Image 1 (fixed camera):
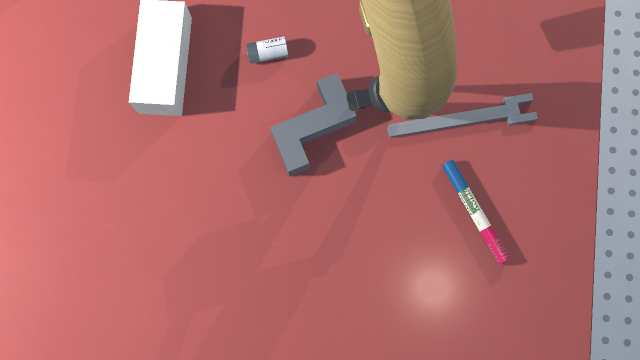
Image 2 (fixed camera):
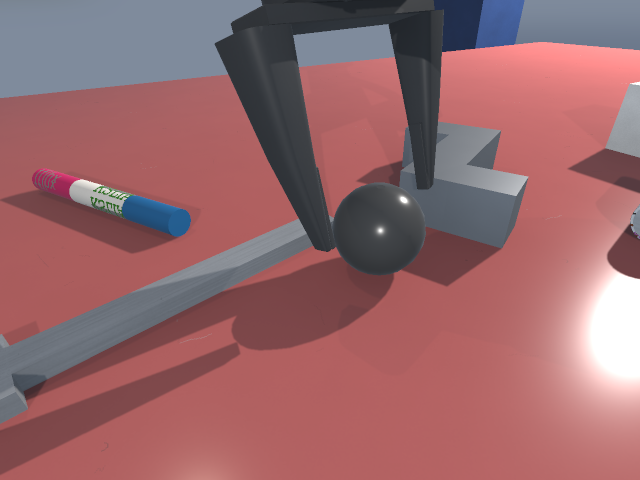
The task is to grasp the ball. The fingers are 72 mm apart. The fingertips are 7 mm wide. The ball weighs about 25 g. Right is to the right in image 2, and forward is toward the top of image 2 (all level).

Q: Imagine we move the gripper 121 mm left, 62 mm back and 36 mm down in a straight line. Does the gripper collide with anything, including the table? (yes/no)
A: yes
